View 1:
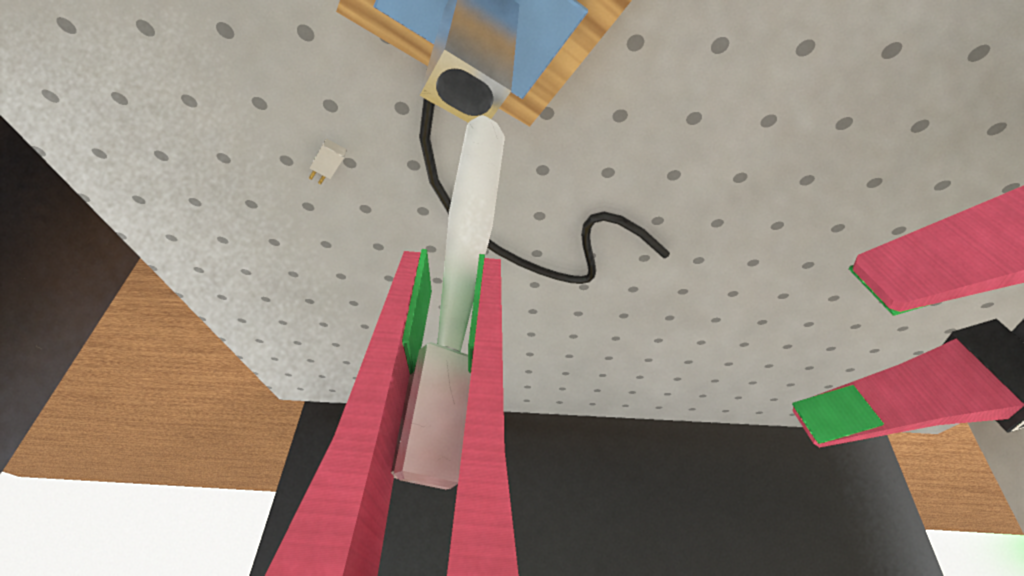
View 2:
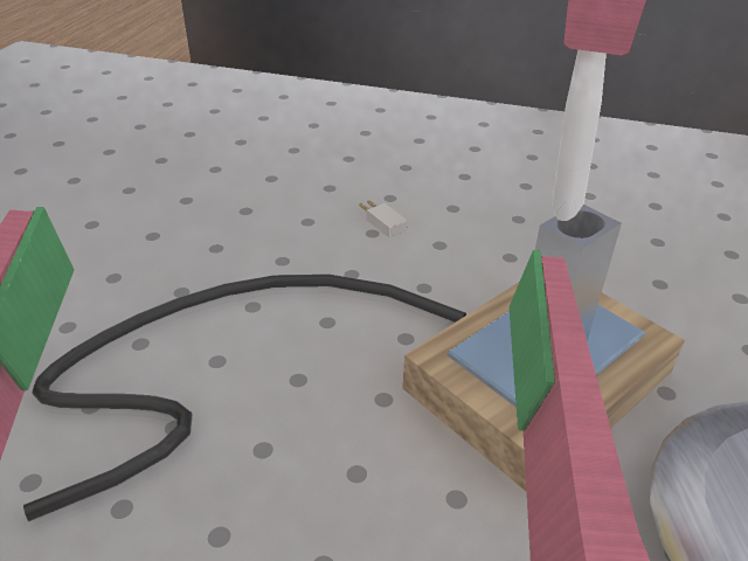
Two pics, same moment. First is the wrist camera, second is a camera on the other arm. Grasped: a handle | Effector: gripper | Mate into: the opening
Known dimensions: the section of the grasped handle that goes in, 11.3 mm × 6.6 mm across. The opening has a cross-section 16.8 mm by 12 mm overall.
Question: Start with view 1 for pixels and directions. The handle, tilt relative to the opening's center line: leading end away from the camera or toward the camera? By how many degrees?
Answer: toward, 3°

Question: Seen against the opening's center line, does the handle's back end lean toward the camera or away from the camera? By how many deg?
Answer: away, 3°
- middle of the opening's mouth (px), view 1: (465, 93)
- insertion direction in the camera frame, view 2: [-0.01, 0.78, 0.63]
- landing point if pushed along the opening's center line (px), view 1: (489, 110)
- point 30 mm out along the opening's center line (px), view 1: (451, 163)
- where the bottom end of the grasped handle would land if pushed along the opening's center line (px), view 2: (562, 232)

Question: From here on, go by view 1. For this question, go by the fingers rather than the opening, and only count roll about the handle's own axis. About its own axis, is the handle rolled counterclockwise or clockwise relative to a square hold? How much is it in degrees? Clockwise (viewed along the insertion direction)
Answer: clockwise, 30°
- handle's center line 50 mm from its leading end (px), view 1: (462, 268)

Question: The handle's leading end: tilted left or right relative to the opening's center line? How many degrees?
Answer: right, 1°
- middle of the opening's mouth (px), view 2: (580, 224)
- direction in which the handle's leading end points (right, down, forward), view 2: [0.03, 0.80, 0.59]
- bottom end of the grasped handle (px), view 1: (487, 123)

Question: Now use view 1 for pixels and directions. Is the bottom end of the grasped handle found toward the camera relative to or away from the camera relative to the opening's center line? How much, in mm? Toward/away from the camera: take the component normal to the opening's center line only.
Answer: away, 4 mm

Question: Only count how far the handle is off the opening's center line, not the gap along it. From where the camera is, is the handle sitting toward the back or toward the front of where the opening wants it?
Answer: back
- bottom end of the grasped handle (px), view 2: (566, 215)
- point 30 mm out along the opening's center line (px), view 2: (602, 137)
